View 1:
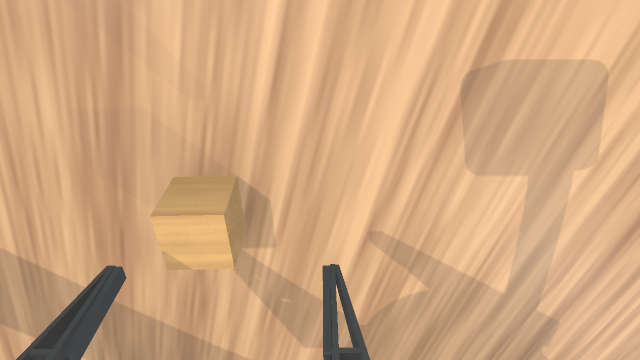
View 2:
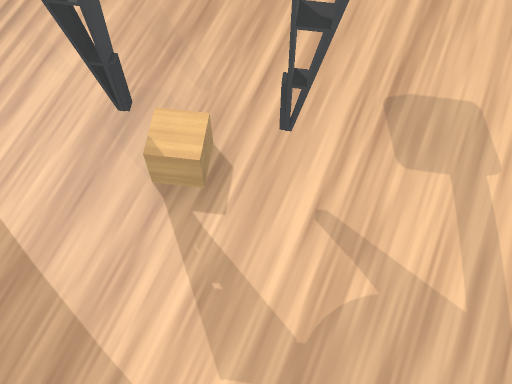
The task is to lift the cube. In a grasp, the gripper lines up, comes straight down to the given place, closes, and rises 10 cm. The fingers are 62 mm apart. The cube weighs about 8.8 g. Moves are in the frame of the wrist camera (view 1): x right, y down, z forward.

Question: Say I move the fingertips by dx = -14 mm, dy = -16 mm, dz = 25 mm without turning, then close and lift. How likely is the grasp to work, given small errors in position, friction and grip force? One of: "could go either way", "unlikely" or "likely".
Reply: likely

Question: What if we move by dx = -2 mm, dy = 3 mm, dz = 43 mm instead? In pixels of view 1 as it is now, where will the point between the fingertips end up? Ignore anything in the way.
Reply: [244, 254]

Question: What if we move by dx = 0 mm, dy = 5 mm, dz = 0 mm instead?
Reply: [223, 285]

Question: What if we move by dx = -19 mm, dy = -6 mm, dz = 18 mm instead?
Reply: [183, 242]

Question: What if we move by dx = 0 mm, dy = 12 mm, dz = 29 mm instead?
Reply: [242, 283]

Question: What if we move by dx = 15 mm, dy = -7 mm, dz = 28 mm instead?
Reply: [280, 235]
